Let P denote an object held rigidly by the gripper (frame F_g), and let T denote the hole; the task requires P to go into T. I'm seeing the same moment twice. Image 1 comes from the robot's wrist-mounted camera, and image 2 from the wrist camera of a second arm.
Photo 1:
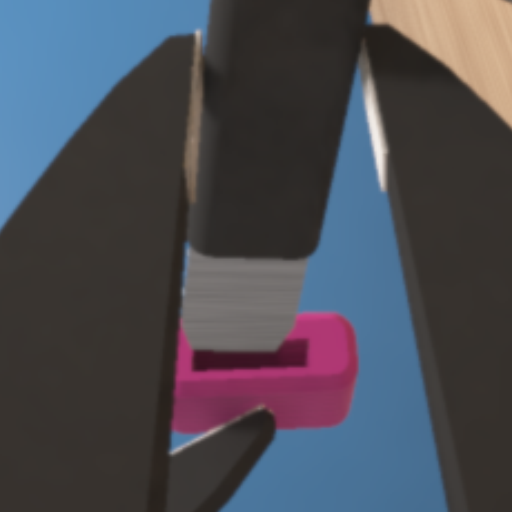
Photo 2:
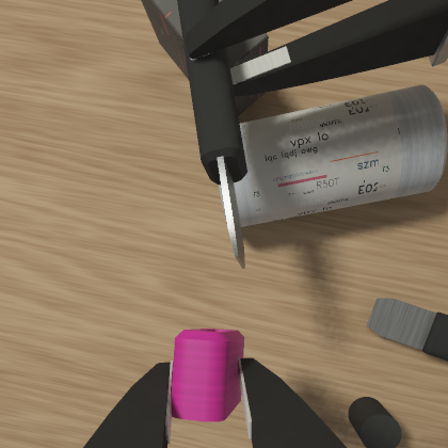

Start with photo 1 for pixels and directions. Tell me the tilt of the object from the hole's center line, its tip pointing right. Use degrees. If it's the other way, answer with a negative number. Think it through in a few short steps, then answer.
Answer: Tip at (233, 348)
50 mm back along its center line: (264, 156)
If it were straight, that would be at (230, 216)
The difference has a component of 34.0 px right
At about 6.32 px/mm, that's 34.0 / 6.32 = 5.4 mm
Its back end leans asin(5.4 / 50) = 6° that way, so its tip points left
=> -6
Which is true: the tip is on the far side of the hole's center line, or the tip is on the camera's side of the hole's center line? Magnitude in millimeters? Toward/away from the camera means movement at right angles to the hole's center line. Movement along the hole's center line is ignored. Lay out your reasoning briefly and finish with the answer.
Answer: Photo 1: tip at (233, 348), hole at (251, 354)
Photo 2: tip at (240, 262), hole at (216, 330)
Let g be the gap along the axis, d the offset away from photo 1's camera, and s the offset to the right in photo 1
s ≈ -3.5 mm
In photo 1 it looks 1.2 mm out along the axis: 0.36 g + 0.93 d + 0.02 s = 1.2
In photo 2 it looks 21.6 mm out along the axis: 1.0 g + 0.01 d + 0.03 s = 21.6
Solving: g = 21.8 mm, d = -7.1 mm
=> 7.1 mm to the camera's side
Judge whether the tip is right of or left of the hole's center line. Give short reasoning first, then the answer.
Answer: Tip at (233, 348), hole at (251, 354)
Gap along the axis ≈ 21.8 mm
Pushed straight in, it lands at (234, 390)
Its miss has a component of 16.9 px left
Scale that way ≈ 4.8 px/mm
Offset = 16.9 / 4.8 = 3.5 mm
=> left
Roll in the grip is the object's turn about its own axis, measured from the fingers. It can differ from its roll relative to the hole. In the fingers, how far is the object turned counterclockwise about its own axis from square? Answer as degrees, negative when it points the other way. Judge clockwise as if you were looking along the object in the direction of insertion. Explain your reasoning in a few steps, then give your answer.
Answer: Across its tip, its midline runs from (191, 347) to (275, 348)
Square in the fingers, that would run from (191, 346) to (275, 349)
So it's rolled about 2° counterclockwise
=> 2
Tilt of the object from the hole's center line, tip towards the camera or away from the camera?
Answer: towards
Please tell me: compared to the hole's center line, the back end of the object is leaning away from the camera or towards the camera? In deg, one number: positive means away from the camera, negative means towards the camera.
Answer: 13
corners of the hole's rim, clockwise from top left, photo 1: (192, 343), (309, 338), (310, 366), (191, 371)
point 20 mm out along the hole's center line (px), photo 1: (251, 314)
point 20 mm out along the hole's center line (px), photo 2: (220, 268)
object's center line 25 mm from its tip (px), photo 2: (228, 189)
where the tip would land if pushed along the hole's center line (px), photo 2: (236, 332)
